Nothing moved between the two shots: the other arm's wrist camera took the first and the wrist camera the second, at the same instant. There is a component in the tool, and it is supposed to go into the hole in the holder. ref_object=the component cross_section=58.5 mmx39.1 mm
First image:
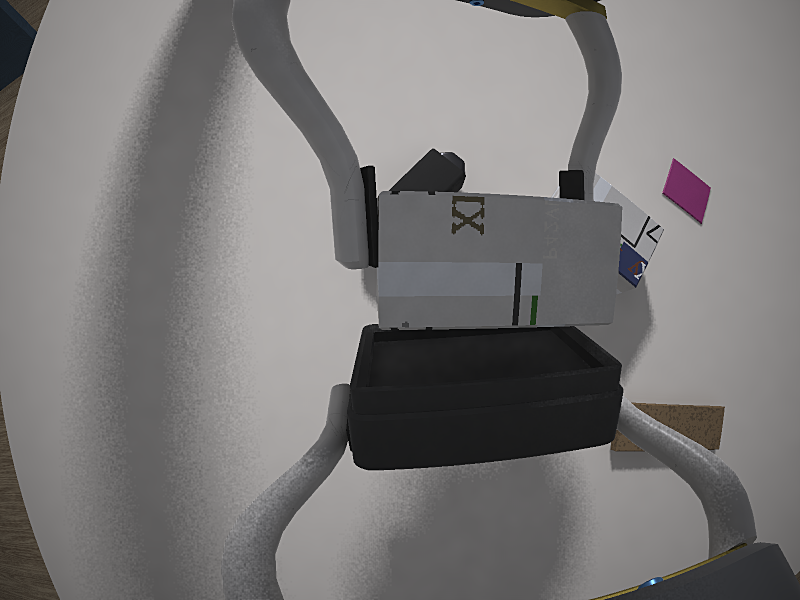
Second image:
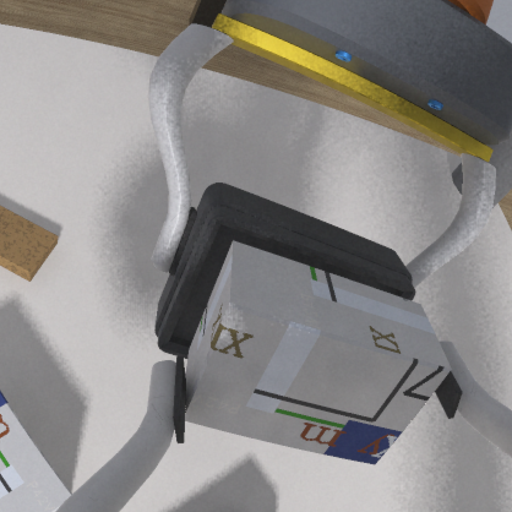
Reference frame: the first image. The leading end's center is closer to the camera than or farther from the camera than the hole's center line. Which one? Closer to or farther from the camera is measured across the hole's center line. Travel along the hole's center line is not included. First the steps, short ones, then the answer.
The first image: leading end at (484, 309), hole at (477, 343)
The second image: leading end at (304, 326), hole at (288, 321)
Let g be the gap along the axis, d the offset away from the first image's camera, and s the offset to the right in the first image
s ≈ 2.0 mm
In the first image it looks 9.5 mm out along the axis: 0.94 g + 0.35 d = 9.5
In the second image it looks 4.3 mm across the axis (right is positive): -0.75 d - 0.66 s = 4.3
Solving: g = 12.9 mm, d = -7.5 mm
Answer: Closer
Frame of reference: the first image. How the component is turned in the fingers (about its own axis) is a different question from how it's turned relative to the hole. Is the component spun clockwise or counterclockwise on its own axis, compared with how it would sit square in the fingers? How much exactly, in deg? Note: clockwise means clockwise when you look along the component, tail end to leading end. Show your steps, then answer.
Across its leading end, its midline runs from (380, 310) to (575, 307)
Square in the fingers, that would run from (389, 320) to (555, 300)
So it's rolled about 21° clockwise
Answer: 21° clockwise
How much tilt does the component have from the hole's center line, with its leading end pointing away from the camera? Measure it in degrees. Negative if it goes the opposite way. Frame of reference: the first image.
-3
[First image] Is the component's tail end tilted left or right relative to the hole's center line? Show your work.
Leading end at (484, 309)
30 mm back along its center line: (488, 198)
If it were straight, that would be at (482, 198)
The difference has a component of 6.4 px right
At about 3.77 px/mm, that's 6.4 / 3.77 = 1.7 mm
Its tail end leans asin(1.7 / 30) = 3° that way, so its leading end points left
Answer: Right
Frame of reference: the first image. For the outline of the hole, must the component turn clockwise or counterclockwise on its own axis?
Clockwise
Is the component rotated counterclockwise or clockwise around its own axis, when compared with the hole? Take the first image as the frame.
Counterclockwise
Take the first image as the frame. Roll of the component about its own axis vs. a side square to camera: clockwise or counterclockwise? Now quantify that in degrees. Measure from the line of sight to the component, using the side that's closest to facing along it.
16° counterclockwise
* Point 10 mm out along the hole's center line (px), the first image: (477, 311)
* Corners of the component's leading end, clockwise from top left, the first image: (379, 295), (550, 294), (608, 324), (382, 330)
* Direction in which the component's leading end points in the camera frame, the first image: [-0.01, 0.98, 0.21]
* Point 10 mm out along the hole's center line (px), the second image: (292, 340)
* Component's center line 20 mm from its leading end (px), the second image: (311, 371)
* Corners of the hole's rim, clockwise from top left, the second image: (221, 227), (405, 295), (338, 393), (168, 345)
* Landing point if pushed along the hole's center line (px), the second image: (297, 302)
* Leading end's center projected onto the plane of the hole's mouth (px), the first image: (484, 352)
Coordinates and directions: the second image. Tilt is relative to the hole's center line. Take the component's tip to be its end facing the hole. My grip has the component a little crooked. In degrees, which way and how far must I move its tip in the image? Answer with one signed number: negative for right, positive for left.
4°
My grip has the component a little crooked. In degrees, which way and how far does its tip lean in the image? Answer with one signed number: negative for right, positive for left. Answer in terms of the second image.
-4°
